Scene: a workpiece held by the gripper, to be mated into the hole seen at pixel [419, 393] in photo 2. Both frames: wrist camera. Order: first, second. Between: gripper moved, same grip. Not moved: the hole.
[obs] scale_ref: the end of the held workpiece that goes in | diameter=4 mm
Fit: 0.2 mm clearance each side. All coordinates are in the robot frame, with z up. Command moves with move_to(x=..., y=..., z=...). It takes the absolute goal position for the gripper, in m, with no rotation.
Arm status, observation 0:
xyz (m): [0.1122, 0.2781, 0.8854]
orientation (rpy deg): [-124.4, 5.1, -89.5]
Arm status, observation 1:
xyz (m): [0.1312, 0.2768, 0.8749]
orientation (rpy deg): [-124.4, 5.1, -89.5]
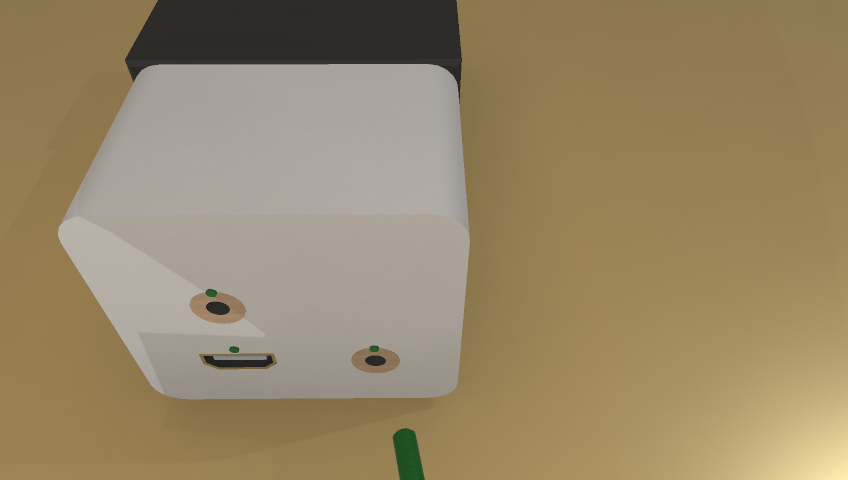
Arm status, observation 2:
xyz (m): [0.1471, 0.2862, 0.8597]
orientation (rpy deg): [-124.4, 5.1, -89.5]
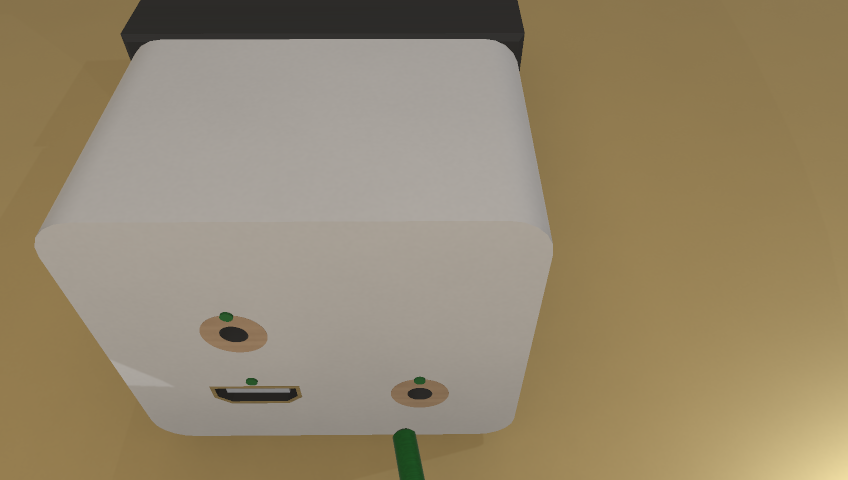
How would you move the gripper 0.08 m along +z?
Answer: move_to(x=0.1471, y=0.2862, z=0.9397)
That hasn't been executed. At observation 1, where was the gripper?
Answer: [0.1312, 0.2768, 0.8749]
